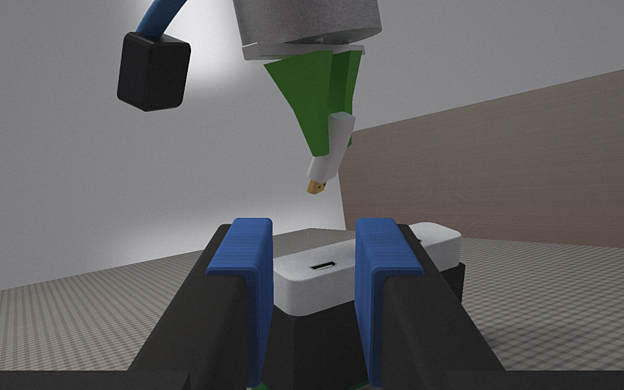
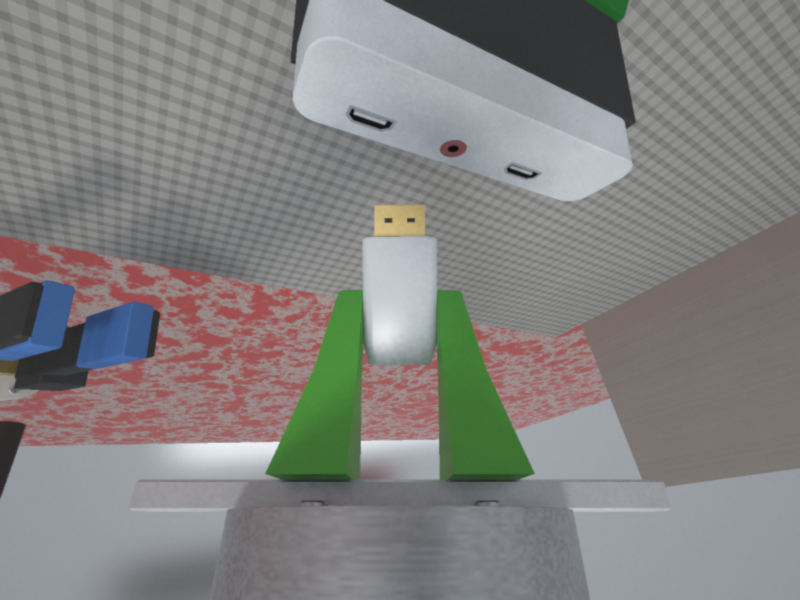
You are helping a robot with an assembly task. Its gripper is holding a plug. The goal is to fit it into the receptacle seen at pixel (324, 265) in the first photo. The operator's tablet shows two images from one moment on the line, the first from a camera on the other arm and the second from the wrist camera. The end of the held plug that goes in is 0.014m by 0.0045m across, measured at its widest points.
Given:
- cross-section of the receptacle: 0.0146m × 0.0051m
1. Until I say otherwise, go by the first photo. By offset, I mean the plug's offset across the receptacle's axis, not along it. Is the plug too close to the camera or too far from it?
Too far
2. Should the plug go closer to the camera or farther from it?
Closer
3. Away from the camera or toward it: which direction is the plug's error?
Away from the camera.
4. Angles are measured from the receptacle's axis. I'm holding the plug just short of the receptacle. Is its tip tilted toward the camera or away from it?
Away from the camera.
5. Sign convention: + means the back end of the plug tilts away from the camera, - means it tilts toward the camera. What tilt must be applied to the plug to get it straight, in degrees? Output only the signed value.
+9
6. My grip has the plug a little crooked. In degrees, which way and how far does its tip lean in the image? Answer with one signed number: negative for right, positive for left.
17°
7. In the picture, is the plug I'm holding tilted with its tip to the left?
Yes
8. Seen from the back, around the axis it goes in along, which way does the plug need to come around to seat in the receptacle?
Clockwise
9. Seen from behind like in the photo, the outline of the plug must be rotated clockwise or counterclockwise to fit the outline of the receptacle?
clockwise
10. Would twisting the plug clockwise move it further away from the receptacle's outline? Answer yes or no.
No
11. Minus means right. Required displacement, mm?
-5.5 mm
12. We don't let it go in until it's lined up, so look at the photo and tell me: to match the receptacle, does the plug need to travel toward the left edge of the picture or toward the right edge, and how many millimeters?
Toward the right edge, 5.5 mm
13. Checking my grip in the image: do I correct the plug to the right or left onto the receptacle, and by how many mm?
Right, 5.5 mm
